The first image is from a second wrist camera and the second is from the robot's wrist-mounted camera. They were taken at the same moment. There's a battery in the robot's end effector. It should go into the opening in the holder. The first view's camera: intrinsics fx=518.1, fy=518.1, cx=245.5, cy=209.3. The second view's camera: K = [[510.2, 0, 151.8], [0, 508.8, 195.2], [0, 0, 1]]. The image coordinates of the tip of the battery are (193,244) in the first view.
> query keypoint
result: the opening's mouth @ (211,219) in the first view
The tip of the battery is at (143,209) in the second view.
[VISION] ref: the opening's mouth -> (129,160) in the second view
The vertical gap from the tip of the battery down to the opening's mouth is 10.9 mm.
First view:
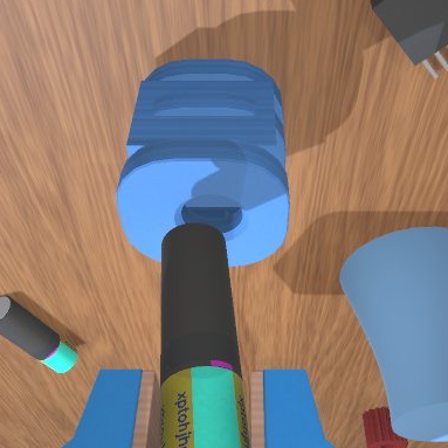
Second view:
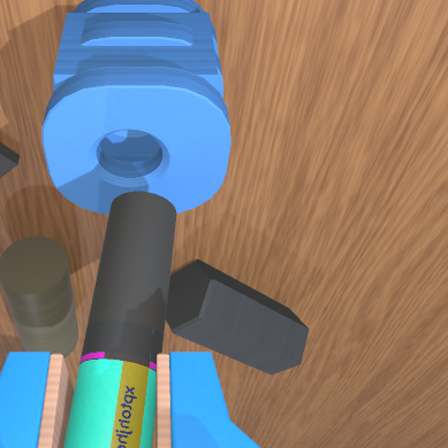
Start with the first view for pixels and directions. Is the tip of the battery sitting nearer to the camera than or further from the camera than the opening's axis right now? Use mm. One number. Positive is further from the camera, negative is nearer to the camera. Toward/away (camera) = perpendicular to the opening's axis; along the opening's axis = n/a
-4

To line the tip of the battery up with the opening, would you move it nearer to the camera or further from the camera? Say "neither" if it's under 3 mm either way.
Further

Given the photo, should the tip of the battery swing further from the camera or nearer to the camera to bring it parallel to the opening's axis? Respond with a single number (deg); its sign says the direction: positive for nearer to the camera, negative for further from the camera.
7

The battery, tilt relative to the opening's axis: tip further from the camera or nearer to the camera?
Further

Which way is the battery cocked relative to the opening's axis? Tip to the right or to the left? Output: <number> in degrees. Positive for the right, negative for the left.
-6

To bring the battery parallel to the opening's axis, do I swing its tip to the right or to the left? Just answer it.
Right
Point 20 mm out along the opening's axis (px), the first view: (207,290)
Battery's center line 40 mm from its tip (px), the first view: (203,417)
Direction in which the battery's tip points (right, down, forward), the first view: [-0.12, -0.67, 0.74]
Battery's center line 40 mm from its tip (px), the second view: (114,402)
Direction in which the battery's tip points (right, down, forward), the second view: [0.12, -0.81, 0.57]
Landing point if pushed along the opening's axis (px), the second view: (144,173)
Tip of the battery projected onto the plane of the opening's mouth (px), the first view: (196,208)

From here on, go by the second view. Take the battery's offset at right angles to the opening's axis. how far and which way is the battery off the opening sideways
4 mm right

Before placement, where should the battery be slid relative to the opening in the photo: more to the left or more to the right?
It should be slid more to the left.
